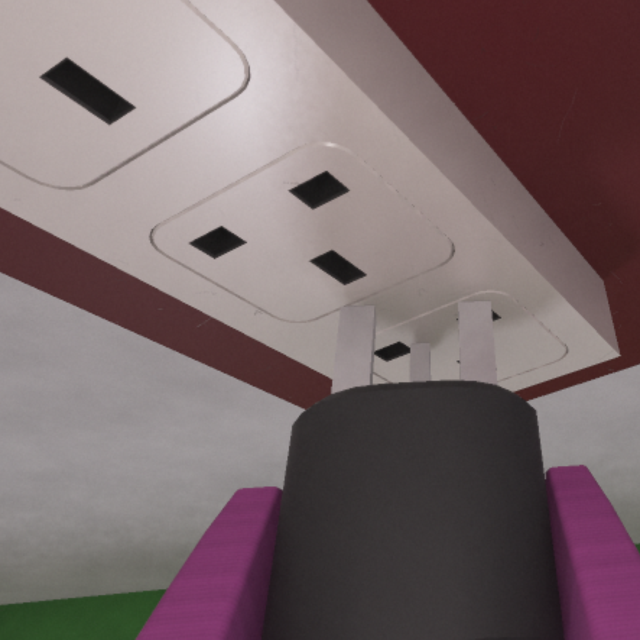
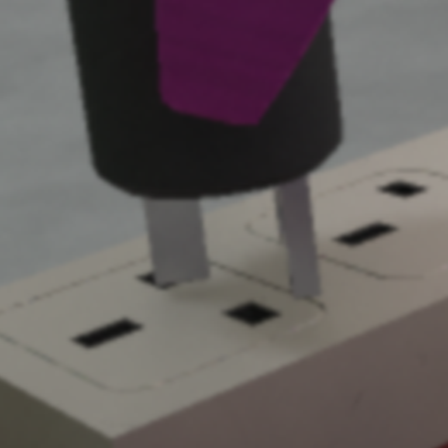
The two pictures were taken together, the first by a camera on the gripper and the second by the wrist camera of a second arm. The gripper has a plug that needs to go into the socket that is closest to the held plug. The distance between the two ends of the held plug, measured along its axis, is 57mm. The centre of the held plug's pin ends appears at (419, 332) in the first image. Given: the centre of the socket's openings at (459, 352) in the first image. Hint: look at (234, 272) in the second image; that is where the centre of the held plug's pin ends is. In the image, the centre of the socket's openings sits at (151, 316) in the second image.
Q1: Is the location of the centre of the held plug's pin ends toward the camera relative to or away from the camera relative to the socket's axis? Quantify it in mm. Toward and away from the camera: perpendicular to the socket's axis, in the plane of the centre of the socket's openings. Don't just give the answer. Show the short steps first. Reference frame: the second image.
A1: The second image: tip at (234, 272), socket at (151, 316)
The first image: tip at (419, 332), socket at (459, 352)
Let g be the gap along the axis, d the offset away from the second image's camera, and s the offset to the right in the second image
s ≈ 12.6 mm
In the second image it looks 4.5 mm out along the axis: 0.93 g + 0.37 d - 0.01 s = 4.5
In the first image it looks -8.0 mm across the axis (right is positive): -1.0 d = -8.0
Solving: g = 1.8 mm, d = 8.0 mm
Answer: away, 8.0 mm
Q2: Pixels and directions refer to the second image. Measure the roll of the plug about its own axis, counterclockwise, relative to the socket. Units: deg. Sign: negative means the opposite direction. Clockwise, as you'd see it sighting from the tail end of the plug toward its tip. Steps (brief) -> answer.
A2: Across its tip, its midline runs from (155, 282) to (312, 261)
Matched to the socket, that would run from (169, 297) to (296, 248)
So it's rolled about 33° clockwise
Answer: -33
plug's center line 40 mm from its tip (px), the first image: (417, 550)
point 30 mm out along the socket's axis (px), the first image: (464, 495)
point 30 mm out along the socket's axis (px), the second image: (121, 112)
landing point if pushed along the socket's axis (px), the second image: (235, 283)
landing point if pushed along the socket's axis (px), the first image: (419, 325)
